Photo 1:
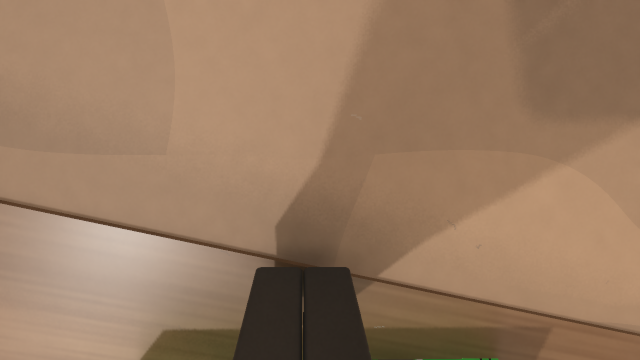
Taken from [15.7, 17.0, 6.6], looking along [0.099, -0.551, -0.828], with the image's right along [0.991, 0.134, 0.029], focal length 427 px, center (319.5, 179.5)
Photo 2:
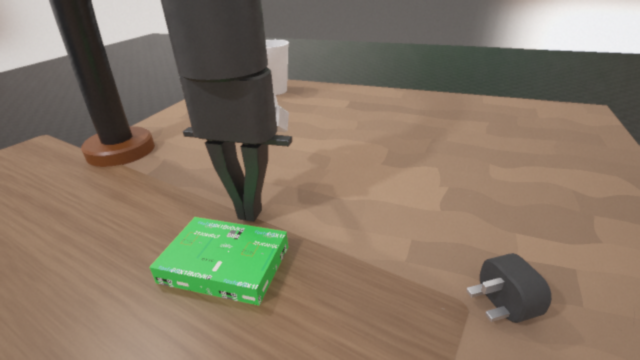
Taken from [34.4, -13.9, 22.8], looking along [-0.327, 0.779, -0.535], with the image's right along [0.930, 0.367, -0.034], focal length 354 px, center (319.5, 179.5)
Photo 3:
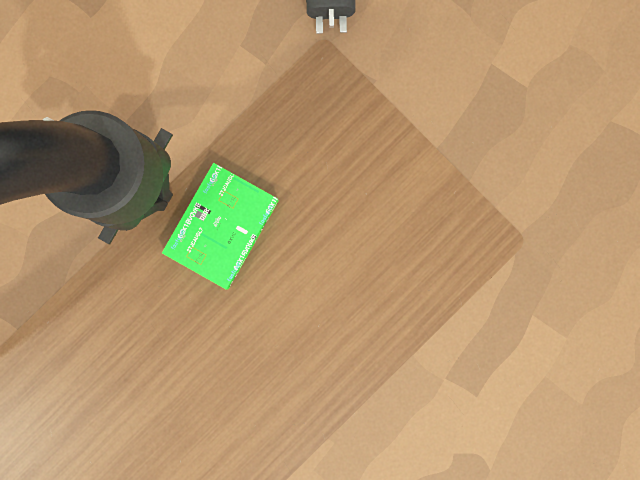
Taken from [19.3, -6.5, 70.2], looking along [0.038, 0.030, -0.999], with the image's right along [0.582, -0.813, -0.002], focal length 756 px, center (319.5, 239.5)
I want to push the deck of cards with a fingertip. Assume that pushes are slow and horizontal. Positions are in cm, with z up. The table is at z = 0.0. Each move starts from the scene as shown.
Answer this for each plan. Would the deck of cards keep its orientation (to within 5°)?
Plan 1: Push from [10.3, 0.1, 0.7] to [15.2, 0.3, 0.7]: No
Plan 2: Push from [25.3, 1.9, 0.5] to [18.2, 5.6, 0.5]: No
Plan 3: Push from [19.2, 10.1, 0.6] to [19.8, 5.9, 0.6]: No
